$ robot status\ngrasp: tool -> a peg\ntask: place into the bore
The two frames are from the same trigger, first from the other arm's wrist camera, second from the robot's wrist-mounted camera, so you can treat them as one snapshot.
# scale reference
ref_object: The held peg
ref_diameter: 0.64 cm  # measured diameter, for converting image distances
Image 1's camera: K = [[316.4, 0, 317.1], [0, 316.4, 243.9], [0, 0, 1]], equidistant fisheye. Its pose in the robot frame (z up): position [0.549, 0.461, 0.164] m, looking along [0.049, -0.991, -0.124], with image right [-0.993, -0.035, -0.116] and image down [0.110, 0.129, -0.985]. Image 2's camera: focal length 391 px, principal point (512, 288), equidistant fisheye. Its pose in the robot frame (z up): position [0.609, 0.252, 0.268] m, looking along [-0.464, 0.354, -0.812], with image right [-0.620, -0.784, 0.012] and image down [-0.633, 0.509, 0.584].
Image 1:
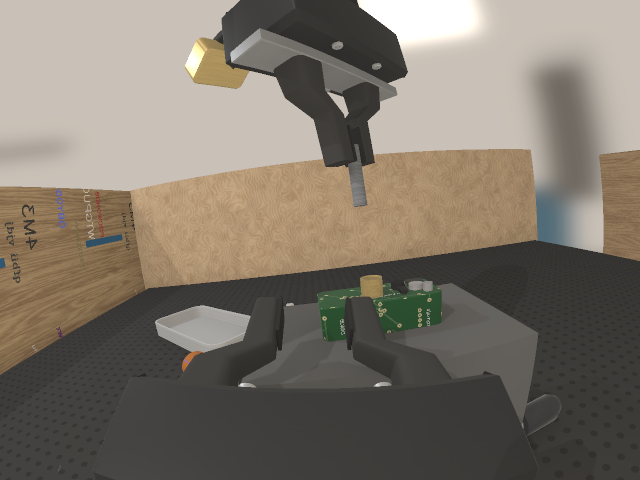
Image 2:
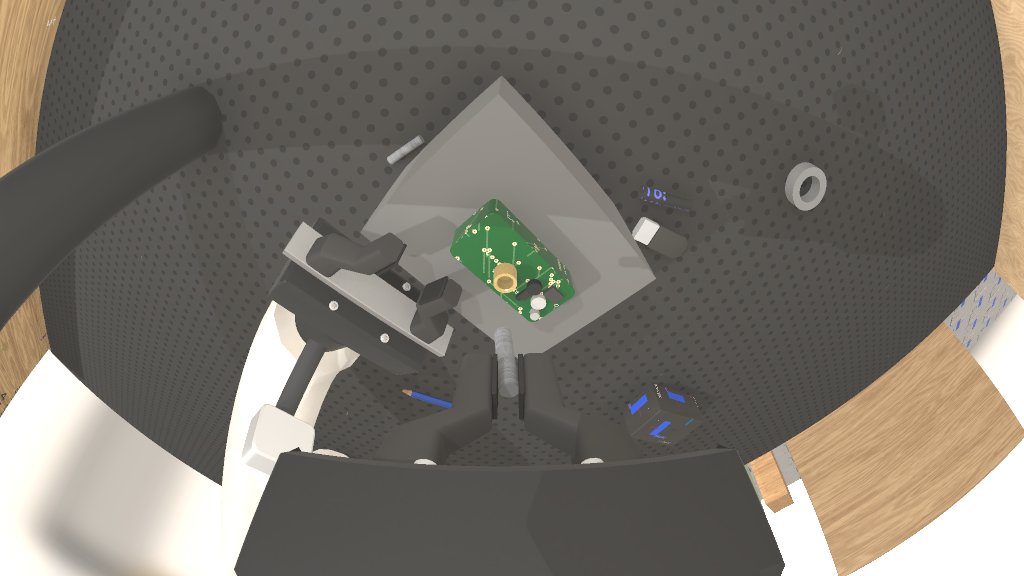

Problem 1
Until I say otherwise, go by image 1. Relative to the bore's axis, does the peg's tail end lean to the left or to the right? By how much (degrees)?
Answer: 2° left

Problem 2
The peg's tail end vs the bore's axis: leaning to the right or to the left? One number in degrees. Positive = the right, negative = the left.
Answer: -2

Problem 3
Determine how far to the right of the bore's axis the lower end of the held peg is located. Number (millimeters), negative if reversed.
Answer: -1.6

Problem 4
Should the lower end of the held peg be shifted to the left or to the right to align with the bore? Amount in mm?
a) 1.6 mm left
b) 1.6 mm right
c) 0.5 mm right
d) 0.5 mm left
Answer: b

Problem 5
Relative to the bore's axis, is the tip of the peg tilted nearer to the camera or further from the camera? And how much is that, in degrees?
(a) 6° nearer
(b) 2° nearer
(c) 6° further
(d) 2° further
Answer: a
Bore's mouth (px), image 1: (371, 277)
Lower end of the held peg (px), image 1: (360, 205)
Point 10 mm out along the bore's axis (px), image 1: (369, 257)
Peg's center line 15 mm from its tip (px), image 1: (356, 174)
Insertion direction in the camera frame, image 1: [0.12, 0.99, 0.12]
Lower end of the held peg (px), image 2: (502, 334)
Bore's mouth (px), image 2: (505, 283)
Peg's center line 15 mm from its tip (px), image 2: (505, 360)
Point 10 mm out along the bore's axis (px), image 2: (505, 297)
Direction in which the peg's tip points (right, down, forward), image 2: [-0.09, -0.51, 0.85]
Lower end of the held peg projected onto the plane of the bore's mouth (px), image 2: (503, 280)
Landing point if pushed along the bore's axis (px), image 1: (367, 277)
